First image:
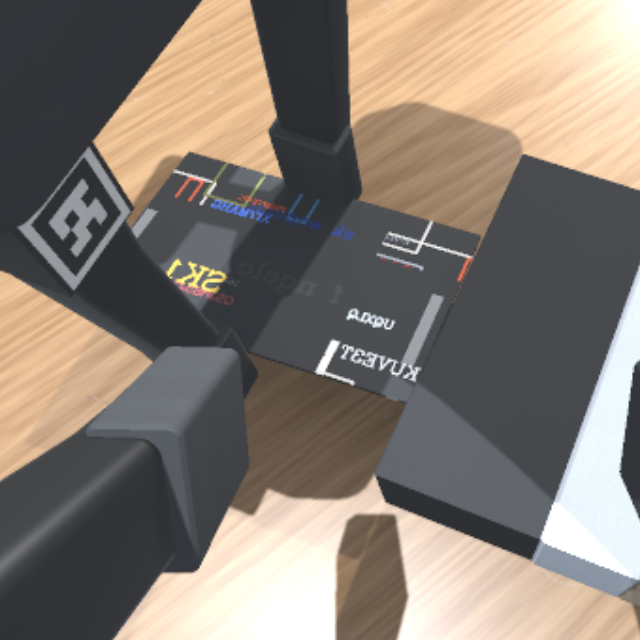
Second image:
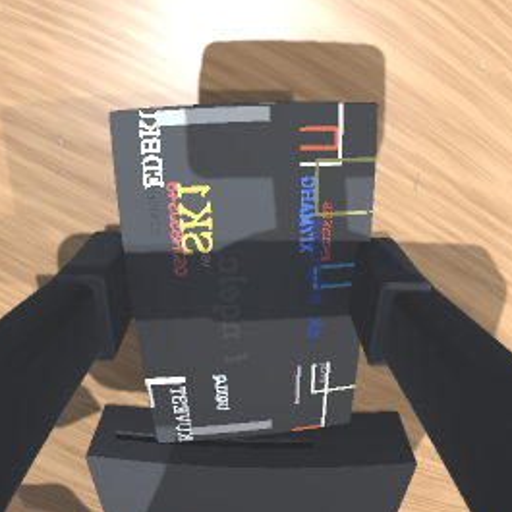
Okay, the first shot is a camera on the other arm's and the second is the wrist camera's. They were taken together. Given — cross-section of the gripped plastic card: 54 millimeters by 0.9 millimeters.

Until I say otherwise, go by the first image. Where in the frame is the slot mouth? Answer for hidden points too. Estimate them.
(438, 355)
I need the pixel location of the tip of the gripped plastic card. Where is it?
(447, 314)
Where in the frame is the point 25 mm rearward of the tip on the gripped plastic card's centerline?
(353, 285)
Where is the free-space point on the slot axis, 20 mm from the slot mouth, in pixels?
(361, 328)
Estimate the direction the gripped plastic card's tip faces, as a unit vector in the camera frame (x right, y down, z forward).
[0.95, 0.30, -0.13]
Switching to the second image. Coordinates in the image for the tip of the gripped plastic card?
(255, 434)
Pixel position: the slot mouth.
(212, 442)
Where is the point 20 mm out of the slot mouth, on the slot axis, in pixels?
(210, 388)
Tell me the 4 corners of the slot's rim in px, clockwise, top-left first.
(118, 432), (310, 441), (311, 446), (117, 437)
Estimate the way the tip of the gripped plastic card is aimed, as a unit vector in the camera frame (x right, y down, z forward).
[0.02, 0.92, 0.40]
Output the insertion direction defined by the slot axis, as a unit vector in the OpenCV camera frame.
[-0.03, 0.92, 0.40]
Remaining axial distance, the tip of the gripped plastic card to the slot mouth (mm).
2.5 mm
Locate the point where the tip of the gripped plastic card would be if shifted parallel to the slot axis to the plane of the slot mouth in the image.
(255, 440)
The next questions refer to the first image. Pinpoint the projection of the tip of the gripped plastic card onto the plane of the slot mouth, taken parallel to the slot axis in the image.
(456, 317)
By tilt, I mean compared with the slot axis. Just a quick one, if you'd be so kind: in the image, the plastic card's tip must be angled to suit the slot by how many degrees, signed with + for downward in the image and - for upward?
+2.6°
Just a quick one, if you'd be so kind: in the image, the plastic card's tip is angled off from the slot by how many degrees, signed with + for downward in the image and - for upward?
-2.6°
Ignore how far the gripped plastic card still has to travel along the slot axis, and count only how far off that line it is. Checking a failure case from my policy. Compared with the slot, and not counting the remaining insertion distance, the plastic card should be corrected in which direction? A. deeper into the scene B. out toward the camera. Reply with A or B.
B
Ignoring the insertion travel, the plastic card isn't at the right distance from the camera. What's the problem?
It's too far from the camera.
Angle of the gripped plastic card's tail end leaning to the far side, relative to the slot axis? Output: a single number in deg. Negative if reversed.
-1.3
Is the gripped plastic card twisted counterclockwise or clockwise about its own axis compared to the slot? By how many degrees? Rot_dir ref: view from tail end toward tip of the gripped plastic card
counterclockwise, 7.6°
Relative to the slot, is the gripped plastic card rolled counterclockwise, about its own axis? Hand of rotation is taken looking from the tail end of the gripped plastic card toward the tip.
yes
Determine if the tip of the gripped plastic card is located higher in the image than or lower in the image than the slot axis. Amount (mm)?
higher, 10.2 mm
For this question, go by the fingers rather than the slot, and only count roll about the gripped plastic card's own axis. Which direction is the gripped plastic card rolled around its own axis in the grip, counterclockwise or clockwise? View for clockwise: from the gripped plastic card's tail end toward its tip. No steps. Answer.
counterclockwise
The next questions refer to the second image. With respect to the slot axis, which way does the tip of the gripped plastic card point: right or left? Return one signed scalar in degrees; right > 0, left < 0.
2.9
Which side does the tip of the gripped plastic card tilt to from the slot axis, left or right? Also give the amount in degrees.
right, 2.9°
